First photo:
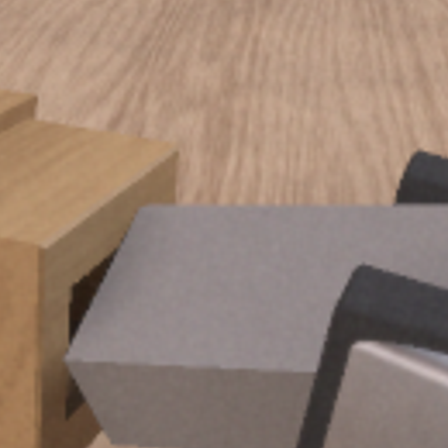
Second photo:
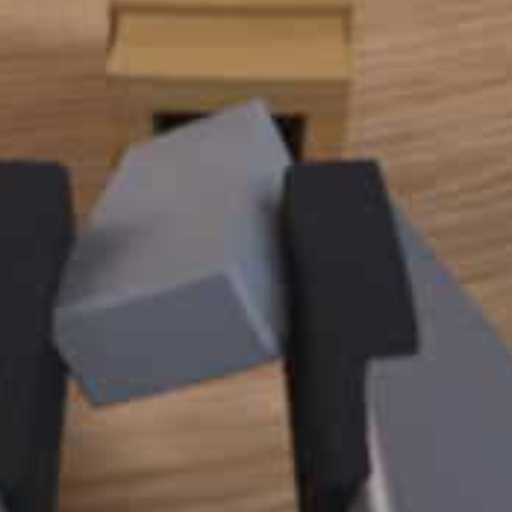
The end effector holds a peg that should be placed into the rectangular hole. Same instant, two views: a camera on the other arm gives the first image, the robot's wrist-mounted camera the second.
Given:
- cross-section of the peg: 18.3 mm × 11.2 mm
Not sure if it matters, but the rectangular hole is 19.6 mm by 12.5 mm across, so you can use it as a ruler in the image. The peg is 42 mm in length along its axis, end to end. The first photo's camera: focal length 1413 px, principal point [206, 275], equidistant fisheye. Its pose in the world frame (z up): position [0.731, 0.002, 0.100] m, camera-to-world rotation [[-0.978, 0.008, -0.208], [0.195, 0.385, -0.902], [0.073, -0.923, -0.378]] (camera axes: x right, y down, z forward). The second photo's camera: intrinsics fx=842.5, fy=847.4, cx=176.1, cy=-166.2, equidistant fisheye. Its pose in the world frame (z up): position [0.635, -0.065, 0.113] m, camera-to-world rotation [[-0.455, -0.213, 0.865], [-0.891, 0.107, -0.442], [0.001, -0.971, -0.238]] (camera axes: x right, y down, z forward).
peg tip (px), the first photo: [118, 323]
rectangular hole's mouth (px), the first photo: [113, 313]
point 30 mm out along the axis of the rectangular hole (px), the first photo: [442, 383]
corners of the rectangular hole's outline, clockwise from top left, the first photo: [70, 286], [156, 215], [148, 336], [65, 421]
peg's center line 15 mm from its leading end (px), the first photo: [275, 329]
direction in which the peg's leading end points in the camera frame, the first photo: [-0.90, -0.02, 0.44]
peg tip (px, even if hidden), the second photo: [212, 157]
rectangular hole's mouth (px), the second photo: [227, 152]
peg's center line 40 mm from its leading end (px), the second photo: [159, 333]
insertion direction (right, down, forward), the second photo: [0.06, -0.24, 0.97]
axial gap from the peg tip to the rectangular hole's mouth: 1.3 mm
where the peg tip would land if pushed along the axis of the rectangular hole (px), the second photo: [213, 152]
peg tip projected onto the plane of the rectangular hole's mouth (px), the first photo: [104, 320]
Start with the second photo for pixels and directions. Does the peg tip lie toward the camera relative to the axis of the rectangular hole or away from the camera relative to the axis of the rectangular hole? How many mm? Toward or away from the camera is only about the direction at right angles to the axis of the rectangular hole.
toward, 0.1 mm
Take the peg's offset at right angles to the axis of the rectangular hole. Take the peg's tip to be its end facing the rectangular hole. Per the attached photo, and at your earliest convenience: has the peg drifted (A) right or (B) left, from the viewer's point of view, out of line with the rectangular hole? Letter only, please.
B
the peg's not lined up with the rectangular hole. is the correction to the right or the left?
to the right
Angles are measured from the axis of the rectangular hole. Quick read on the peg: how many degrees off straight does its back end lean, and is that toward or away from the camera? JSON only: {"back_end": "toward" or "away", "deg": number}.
{"back_end": "toward", "deg": 13}
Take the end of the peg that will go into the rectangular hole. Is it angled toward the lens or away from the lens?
Away from the lens
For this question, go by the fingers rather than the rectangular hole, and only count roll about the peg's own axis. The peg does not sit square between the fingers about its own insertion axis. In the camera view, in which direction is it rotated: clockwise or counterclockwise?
Counterclockwise
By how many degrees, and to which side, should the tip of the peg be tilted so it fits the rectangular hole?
5° to the left
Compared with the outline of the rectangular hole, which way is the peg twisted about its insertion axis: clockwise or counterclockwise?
It's twisted counterclockwise.
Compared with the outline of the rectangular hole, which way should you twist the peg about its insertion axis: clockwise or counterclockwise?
Twist it clockwise.
